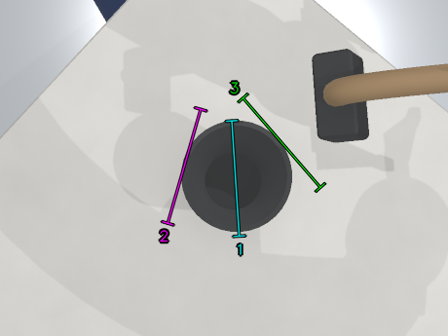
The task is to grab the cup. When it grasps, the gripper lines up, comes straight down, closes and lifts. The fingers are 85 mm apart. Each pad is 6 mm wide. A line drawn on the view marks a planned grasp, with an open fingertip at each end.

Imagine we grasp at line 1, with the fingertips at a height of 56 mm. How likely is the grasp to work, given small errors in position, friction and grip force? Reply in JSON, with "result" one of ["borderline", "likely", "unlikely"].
{"result": "likely"}
